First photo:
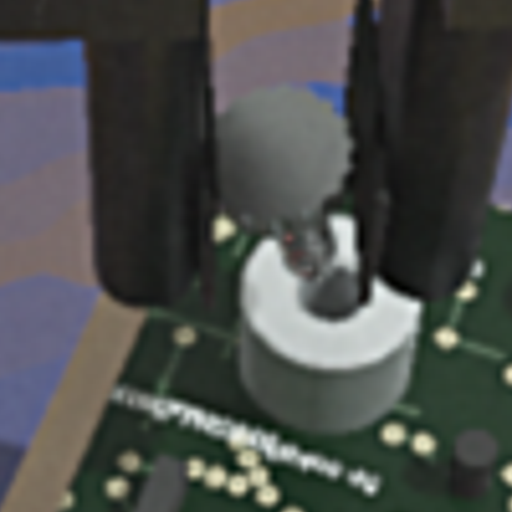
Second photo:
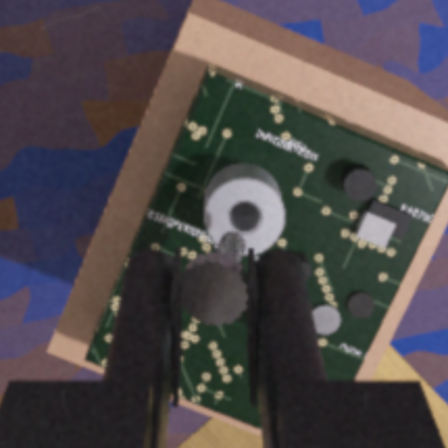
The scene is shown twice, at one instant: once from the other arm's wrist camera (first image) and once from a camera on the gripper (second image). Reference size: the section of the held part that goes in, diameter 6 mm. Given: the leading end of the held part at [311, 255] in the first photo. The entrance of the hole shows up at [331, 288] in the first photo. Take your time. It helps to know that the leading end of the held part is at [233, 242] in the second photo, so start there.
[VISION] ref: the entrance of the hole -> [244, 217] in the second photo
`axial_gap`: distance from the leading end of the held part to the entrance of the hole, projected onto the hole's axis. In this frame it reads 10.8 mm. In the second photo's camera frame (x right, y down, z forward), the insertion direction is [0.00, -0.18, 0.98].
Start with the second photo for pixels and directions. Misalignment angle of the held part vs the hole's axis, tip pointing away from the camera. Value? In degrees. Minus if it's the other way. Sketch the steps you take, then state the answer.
Tip at [233, 242]
20 mm back along its center line: [216, 285]
If it were straight, that would be at [235, 274]
The difference has a component of 9.9 px away from the camera
At about 4.73 px/mm, that's 9.9 / 4.73 = 2.1 mm
Its rear end leans asin(2.1 / 20) = 6° that way, so its tip points toward the camera
=> -6

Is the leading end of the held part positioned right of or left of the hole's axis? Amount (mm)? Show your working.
Tip at [233, 242], hole at [244, 217]
Gap along the axis ≈ 10.8 mm
Pushed straight in, it lands at [232, 227]
Its miss has a component of 12.8 px left
Scale that way ≈ 4.3 px/mm
Offset = 12.8 / 4.3 = 3.0 mm
=> left, 3.0 mm

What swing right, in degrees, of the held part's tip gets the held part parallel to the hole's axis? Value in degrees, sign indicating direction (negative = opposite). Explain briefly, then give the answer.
Tip at [233, 242]
20 mm back along its center line: [216, 285]
If it were straight, that would be at [235, 274]
The difference has a component of 20.1 px left
At about 4.97 px/mm, that's 20.1 / 4.97 = 4.0 mm
Its rear end leans asin(4.0 / 20) = 12° that way, so its tip points right
=> -12

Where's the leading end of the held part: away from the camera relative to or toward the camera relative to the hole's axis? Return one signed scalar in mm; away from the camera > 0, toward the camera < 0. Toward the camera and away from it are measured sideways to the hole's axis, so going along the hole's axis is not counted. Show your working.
The second photo: tip at [233, 242], hole at [244, 217]
The first photo: tip at [311, 255], hole at [331, 288]
Let g be the gap along the axis, d the offset away from the second photo's camera, and s the offset to the right in the second photo
s ≈ -3.0 mm
In the second photo it looks 5.2 mm out along the axis: 0.29 g + 0.96 d + 0.02 s = 5.2
In the first photo it looks 3.2 mm out along the axis: 0.52 g - 0.83 d + 0.2 s = 3.2
Solving: g = 10.8 mm, d = 2.2 mm
=> 2.2
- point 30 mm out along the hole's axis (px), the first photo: [347, 127]
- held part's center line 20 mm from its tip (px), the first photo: [281, 169]
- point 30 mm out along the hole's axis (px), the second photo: [249, 261]
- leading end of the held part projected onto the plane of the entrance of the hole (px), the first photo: [306, 309]
